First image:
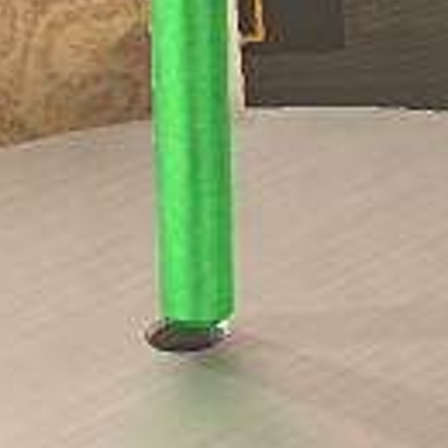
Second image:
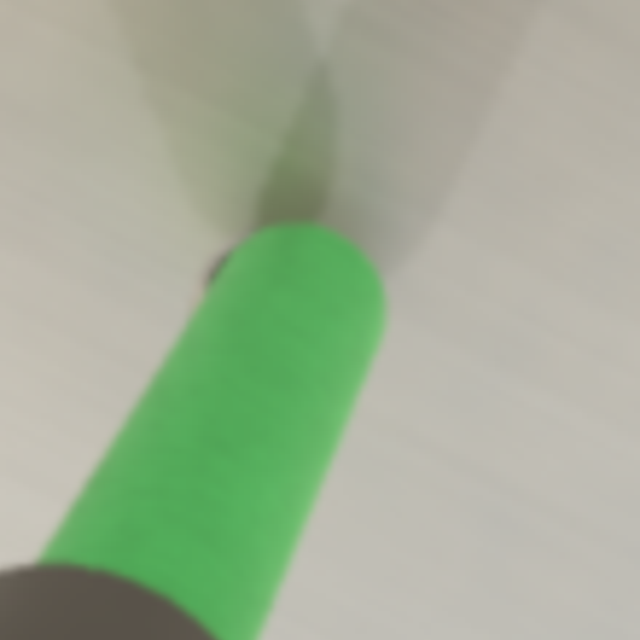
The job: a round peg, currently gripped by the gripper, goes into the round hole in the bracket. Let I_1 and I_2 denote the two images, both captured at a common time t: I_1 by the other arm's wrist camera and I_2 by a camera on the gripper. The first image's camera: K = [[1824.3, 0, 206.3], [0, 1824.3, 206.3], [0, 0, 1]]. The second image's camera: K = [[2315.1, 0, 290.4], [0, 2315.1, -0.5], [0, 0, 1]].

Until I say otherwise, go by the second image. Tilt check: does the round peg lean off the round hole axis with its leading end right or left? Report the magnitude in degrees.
11° right
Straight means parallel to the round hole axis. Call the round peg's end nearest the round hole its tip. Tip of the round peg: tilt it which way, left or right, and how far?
11° to the left
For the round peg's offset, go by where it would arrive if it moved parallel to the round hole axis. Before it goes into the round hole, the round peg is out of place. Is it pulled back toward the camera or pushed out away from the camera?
Pulled back
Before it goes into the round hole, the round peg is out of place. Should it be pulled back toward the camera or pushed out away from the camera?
Pushed out
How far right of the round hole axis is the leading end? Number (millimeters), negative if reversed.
1.1
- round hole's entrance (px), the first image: (186, 332)
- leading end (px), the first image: (197, 320)
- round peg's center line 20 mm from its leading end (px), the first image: (193, 177)
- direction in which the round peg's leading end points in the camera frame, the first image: [0.02, 0.97, 0.23]
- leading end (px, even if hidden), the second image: (305, 297)
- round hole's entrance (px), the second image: (287, 315)
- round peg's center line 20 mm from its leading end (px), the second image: (232, 438)
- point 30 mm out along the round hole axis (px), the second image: (282, 546)
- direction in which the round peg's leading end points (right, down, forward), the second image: [0.19, -0.24, 0.95]
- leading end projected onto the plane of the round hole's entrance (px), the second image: (305, 281)
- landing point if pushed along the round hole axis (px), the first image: (198, 337)
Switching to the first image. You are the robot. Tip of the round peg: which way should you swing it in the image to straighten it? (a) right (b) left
a
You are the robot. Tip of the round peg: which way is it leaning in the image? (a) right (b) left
b
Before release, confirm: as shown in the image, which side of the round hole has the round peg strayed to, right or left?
Right
